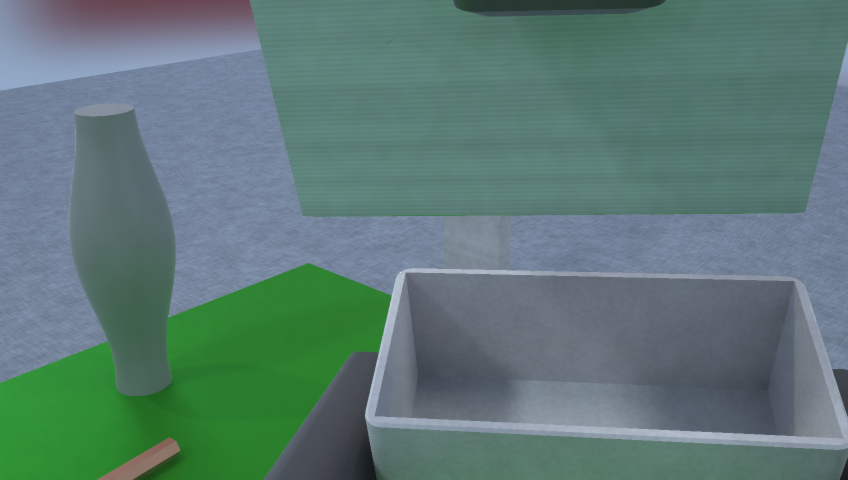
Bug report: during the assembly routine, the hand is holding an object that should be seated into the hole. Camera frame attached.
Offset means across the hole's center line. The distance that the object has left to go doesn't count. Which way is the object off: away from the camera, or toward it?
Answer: toward

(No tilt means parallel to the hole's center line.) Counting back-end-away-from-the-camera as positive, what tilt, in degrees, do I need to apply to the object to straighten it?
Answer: 3 degrees

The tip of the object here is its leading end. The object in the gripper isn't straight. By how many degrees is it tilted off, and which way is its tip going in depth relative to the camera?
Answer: 3°, tip away from the camera

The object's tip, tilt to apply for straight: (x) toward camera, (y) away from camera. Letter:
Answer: x

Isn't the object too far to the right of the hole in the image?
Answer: No

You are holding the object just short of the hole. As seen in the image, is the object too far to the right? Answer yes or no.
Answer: No

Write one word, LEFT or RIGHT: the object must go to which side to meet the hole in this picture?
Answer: RIGHT
